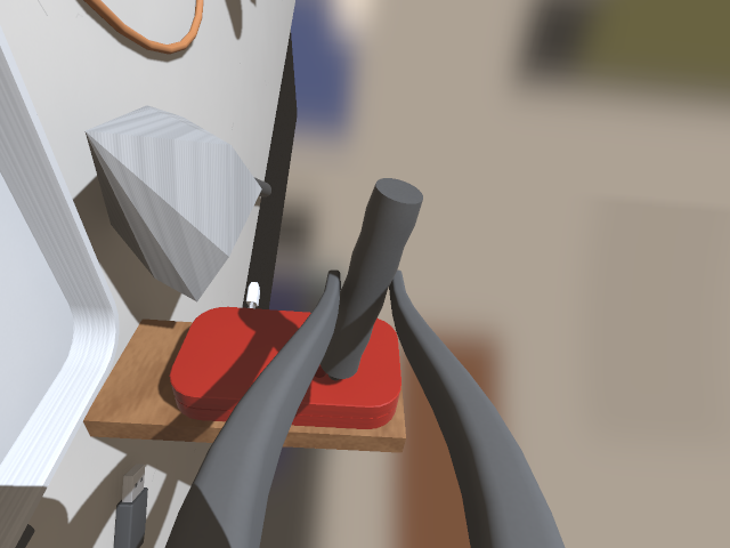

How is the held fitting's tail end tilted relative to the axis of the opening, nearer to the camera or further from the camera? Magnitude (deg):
nearer, 1°

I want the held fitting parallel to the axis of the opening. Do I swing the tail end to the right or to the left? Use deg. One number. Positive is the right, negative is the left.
-10

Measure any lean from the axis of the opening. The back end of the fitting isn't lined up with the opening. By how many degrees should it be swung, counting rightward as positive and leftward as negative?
-10°

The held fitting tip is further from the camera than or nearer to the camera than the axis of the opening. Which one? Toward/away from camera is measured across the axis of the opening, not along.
nearer

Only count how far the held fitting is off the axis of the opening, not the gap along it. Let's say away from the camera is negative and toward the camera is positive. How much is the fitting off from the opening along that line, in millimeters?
+1.8 mm
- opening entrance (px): (319, 371)
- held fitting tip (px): (334, 375)
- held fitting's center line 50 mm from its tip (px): (368, 278)
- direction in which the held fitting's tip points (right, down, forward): [-0.26, 0.76, 0.59]

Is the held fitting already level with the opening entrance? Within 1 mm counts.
yes
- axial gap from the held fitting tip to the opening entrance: 0.6 mm
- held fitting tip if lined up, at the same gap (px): (319, 370)
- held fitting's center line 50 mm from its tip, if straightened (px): (343, 274)
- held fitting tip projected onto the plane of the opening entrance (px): (334, 376)
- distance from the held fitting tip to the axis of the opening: 6.4 mm
